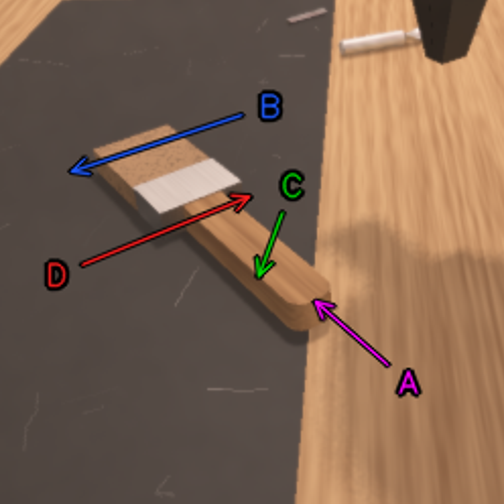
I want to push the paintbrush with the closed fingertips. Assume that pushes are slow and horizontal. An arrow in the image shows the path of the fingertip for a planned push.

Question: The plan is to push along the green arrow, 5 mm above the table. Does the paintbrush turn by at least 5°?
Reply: Yes.
